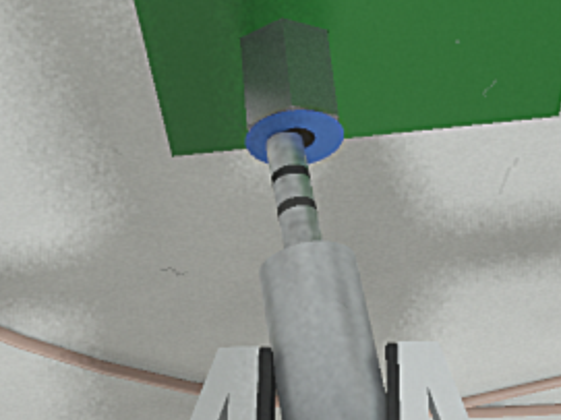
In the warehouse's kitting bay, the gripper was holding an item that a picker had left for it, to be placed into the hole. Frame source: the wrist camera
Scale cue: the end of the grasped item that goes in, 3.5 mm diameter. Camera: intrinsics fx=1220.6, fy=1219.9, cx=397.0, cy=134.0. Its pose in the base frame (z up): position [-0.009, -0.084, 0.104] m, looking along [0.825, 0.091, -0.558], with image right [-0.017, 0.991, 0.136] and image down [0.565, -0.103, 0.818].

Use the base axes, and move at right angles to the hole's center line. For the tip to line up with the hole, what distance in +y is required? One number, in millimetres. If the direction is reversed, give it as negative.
+1
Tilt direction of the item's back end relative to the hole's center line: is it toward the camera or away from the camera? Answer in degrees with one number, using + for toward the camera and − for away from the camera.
+1
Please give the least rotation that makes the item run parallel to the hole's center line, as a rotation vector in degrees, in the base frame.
[4, 1, 0]
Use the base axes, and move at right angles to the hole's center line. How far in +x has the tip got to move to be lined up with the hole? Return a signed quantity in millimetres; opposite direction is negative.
+1
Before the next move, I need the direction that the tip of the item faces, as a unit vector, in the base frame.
[0.01, -0.07, -1.00]
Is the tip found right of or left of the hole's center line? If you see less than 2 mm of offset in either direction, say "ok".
ok
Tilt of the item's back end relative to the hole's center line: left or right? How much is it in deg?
right, 4 deg
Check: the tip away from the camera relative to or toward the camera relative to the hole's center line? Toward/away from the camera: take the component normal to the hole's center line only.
toward
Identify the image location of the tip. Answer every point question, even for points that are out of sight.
x=283, y=138
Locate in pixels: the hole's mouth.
x=294, y=139
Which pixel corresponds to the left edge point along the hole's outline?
x=274, y=141
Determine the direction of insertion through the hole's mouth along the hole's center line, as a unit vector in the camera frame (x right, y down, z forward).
[-0.14, -0.82, 0.56]
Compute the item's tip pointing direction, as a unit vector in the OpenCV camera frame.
[-0.20, -0.80, 0.56]
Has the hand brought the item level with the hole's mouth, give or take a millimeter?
yes
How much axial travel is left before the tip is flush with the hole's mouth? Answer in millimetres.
0 mm
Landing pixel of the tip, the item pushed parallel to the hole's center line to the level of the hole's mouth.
x=283, y=136
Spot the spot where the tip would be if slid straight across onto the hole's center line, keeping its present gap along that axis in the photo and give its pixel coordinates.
x=295, y=141
